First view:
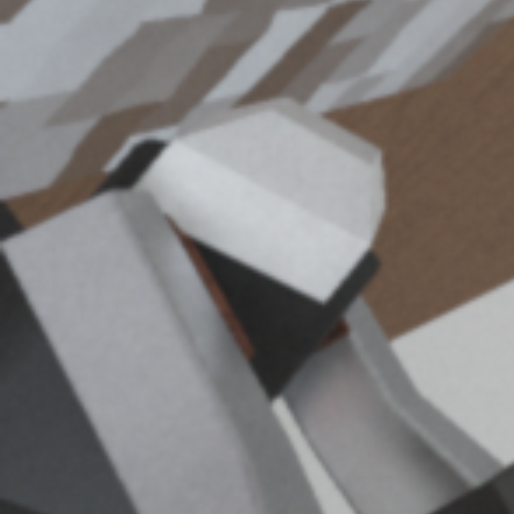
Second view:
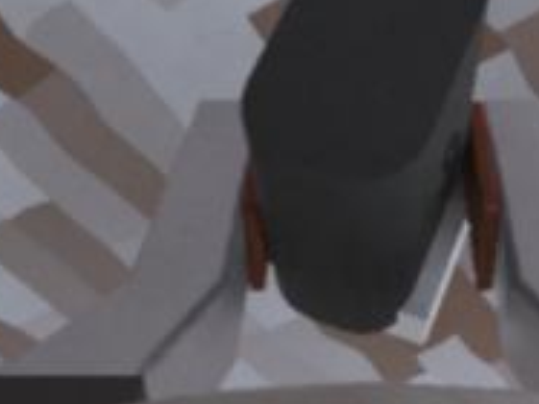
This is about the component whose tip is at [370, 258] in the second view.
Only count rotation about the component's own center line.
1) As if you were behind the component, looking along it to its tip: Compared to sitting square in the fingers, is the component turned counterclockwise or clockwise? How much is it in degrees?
21.2° clockwise
